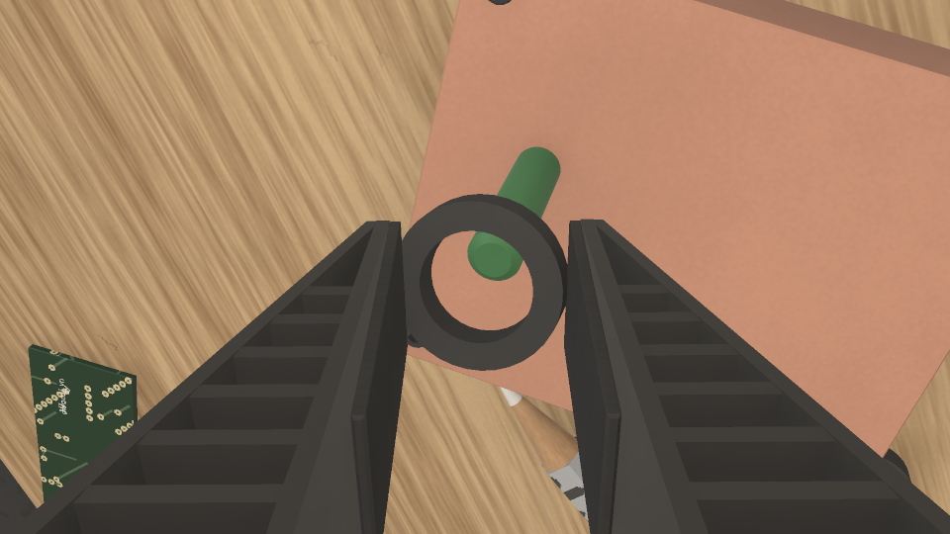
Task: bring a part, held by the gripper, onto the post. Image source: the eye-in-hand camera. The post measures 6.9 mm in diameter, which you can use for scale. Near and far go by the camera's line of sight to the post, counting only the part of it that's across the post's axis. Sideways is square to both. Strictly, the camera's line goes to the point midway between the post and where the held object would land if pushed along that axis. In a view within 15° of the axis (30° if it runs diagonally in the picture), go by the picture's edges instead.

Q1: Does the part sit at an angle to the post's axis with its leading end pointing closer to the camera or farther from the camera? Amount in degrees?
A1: farther, 10.6°
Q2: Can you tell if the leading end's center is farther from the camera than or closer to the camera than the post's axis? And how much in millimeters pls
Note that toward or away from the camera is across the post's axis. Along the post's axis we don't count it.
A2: farther, 0.3 mm
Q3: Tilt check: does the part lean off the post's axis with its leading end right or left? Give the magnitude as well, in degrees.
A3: right, 5.9°
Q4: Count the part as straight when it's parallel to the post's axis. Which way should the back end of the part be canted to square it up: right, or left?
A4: It should be canted right.
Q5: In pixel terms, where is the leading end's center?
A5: (485, 277)
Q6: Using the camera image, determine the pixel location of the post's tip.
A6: (492, 260)
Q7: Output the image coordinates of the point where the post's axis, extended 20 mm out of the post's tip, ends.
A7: (448, 348)
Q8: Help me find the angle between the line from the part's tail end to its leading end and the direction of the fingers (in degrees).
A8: 19.6°
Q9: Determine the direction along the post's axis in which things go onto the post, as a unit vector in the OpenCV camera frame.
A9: [0.23, -0.46, 0.86]
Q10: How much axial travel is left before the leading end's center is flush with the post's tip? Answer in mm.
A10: 3.7 mm
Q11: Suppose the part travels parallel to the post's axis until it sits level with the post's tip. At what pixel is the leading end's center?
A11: (492, 262)
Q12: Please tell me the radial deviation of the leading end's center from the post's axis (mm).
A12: 0.4 mm
